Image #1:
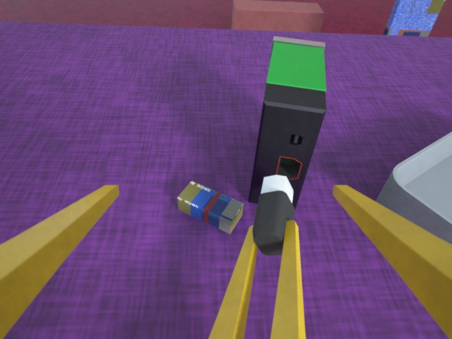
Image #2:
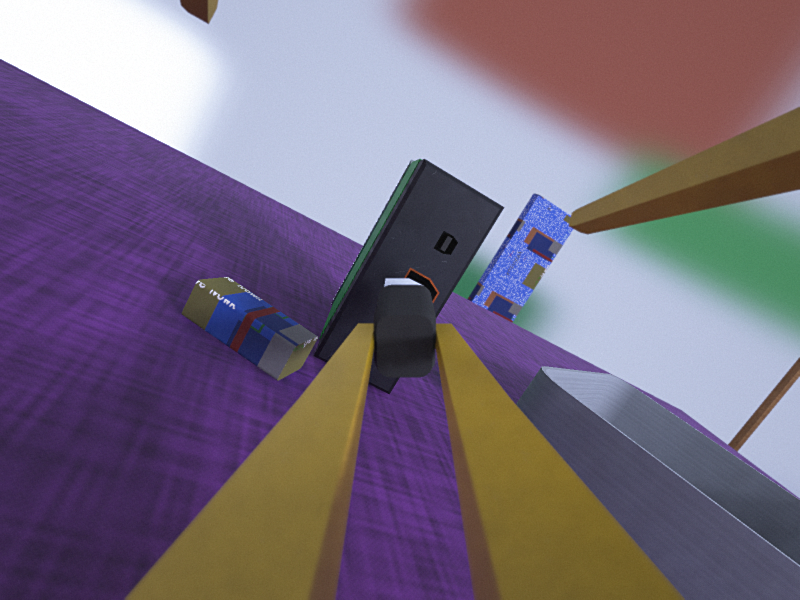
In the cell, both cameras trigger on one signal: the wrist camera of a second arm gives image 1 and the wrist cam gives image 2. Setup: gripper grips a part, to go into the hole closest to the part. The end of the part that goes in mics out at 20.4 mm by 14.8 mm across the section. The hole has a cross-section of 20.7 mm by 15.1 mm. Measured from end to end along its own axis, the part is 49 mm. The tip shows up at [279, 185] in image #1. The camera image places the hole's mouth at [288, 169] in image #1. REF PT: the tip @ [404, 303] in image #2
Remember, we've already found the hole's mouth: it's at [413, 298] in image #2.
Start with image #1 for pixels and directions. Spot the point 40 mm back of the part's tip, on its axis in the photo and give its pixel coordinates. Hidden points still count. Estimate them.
[272, 232]
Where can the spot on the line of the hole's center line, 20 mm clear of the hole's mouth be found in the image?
[287, 189]
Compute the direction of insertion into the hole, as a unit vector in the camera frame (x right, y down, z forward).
[0.18, -0.68, 0.71]
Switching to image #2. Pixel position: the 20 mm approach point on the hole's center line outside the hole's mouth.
[416, 311]
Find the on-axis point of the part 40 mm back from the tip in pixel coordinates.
[404, 336]
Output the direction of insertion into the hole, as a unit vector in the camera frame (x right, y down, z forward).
[-0.04, -0.26, 0.96]
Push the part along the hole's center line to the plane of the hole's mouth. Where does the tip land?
[403, 292]
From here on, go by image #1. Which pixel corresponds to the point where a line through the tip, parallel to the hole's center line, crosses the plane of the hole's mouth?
[281, 168]
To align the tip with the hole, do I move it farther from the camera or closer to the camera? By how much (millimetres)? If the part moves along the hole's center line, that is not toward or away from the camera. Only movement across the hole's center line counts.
Farther, 1 mm
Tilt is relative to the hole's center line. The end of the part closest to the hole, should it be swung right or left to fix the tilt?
It should be swung left.
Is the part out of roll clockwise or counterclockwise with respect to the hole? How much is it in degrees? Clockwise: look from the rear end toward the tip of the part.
Counterclockwise, 30°
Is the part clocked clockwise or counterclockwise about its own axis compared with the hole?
Counterclockwise
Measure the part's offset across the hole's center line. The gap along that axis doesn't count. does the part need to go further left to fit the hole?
no
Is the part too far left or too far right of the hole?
left
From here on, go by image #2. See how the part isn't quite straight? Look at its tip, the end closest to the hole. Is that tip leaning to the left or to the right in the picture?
Right
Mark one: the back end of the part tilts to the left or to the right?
left
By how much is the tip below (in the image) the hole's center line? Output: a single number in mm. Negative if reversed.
-3
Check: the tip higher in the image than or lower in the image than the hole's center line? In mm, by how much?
Higher, 3 mm
